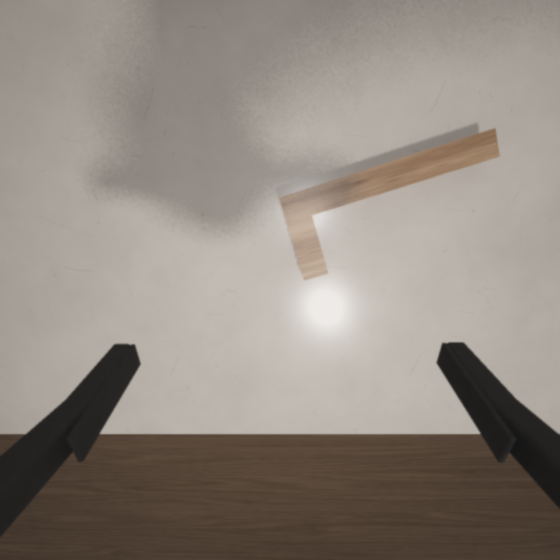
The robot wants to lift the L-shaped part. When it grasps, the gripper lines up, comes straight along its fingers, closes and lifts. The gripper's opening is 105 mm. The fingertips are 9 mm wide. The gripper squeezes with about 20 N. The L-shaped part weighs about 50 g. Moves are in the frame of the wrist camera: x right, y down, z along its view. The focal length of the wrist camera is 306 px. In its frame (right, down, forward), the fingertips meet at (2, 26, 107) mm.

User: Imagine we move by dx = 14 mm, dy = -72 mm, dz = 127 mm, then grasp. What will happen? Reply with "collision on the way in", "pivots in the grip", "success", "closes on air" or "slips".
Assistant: success
